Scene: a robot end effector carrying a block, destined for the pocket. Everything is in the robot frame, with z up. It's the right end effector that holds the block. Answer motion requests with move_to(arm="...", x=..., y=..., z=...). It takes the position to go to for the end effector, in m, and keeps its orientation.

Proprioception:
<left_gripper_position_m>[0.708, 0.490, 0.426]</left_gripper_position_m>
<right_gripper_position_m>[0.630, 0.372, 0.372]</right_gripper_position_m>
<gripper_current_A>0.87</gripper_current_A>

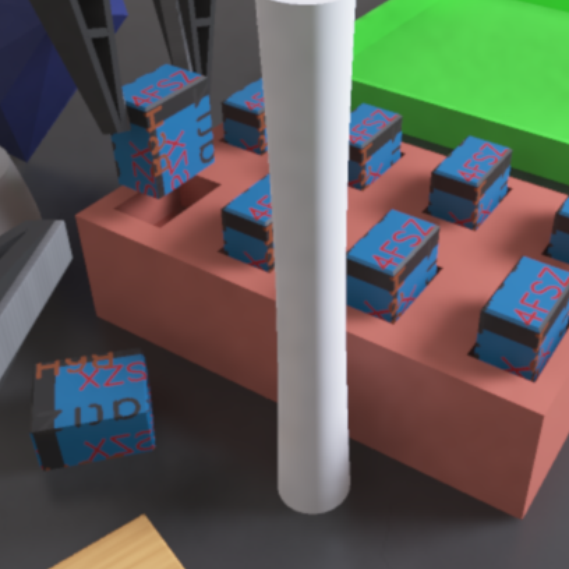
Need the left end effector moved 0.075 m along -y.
move_to(arm="left", x=0.708, y=0.415, z=0.426)
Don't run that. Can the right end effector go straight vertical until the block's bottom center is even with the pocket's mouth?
move_to(arm="right", x=0.630, y=0.372, z=0.365)
